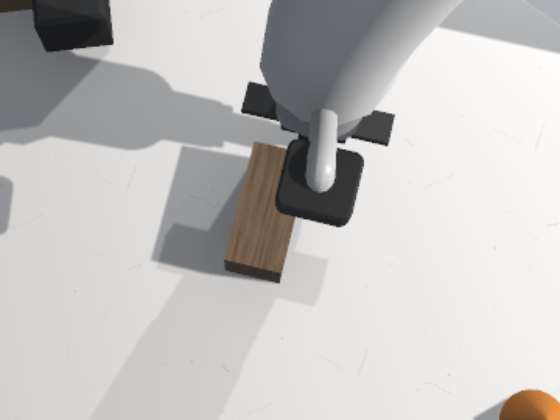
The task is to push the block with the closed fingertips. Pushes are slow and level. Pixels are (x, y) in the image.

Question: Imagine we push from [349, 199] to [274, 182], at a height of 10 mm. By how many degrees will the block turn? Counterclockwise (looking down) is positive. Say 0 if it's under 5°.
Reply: 34

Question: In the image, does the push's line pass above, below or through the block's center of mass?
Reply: Above it

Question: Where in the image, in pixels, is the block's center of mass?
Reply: [267, 213]

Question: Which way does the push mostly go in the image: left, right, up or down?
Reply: left
